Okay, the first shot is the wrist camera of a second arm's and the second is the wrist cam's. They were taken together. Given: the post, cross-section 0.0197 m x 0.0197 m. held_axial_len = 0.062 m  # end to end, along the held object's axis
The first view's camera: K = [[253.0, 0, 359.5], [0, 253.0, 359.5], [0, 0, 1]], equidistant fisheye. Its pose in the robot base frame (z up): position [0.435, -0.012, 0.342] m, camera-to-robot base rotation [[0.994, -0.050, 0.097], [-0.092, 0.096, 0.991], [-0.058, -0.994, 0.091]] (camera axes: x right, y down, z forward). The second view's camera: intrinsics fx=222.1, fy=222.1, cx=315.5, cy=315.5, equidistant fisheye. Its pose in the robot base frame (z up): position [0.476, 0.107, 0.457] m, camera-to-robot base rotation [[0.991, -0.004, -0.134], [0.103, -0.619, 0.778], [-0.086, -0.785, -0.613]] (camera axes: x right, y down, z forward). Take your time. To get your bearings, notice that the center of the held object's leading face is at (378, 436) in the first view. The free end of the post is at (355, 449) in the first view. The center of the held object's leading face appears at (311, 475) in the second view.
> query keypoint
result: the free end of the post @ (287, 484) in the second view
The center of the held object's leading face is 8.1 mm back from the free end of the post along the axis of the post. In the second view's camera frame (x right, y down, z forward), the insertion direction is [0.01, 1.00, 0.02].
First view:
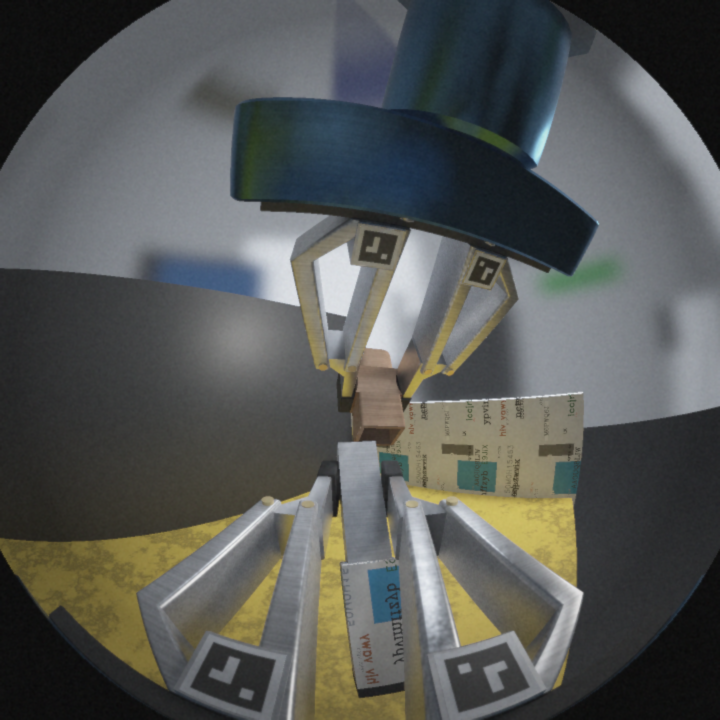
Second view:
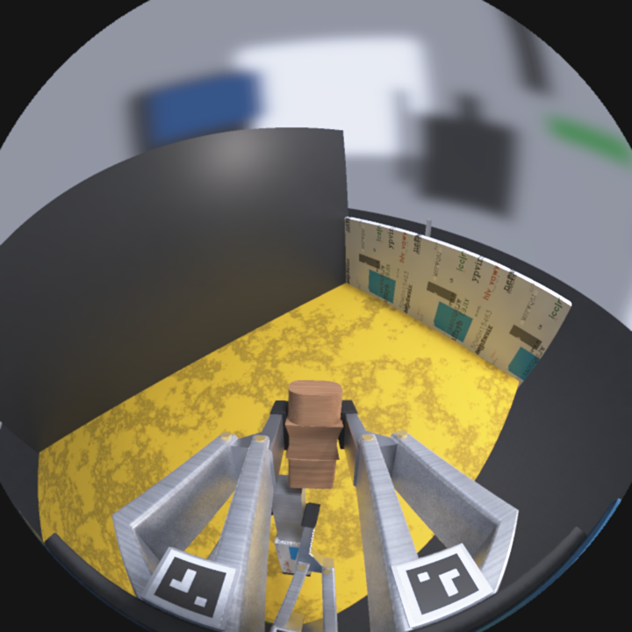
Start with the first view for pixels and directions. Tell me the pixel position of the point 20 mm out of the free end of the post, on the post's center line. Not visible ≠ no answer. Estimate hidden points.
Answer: (351, 418)
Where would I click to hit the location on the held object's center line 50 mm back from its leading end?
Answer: (371, 372)
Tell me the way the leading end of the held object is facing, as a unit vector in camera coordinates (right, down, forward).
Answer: [0.05, 0.73, -0.68]
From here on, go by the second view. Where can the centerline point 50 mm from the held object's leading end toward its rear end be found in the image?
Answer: (314, 407)
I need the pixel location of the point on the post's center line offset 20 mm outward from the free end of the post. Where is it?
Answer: (285, 462)
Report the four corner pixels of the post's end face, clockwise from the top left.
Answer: (275, 473), (304, 476), (301, 496), (269, 492)
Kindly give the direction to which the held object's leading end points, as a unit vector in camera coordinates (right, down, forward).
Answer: [-0.05, 1.00, 0.02]
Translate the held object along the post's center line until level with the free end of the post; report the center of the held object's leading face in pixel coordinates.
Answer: (311, 483)
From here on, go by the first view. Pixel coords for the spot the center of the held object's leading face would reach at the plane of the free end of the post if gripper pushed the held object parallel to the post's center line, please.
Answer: (380, 449)
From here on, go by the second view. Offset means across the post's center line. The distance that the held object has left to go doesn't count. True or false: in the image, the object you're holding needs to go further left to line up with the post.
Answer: True
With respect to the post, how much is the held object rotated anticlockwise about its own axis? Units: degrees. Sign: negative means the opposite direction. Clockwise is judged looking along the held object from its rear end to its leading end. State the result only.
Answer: 4
